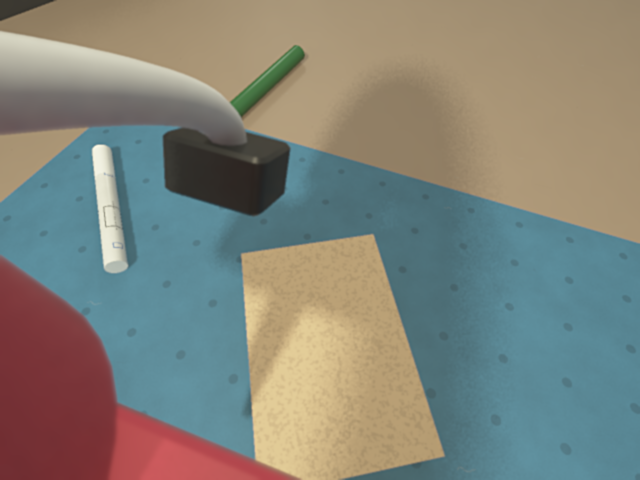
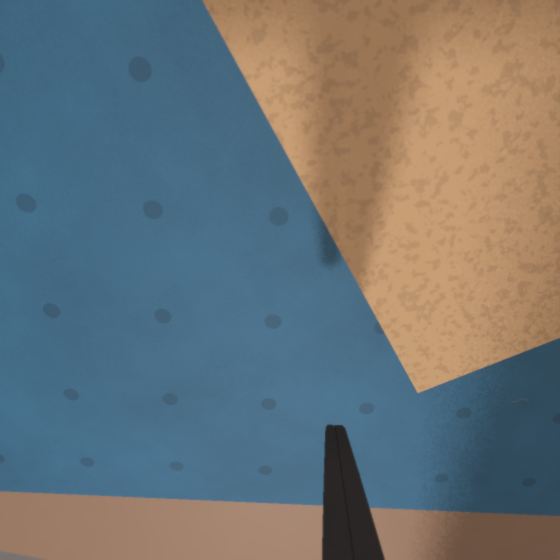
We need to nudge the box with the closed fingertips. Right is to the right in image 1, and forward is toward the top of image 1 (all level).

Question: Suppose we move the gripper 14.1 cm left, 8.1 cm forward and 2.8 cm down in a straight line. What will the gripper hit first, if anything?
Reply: Nothing
